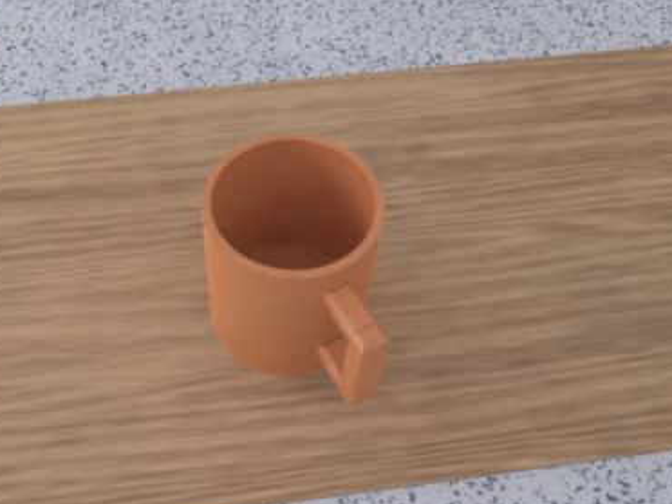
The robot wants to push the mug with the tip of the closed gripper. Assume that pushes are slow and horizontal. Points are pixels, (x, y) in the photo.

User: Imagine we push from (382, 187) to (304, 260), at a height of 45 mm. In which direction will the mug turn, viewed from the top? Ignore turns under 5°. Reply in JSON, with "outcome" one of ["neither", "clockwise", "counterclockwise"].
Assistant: {"outcome": "neither"}
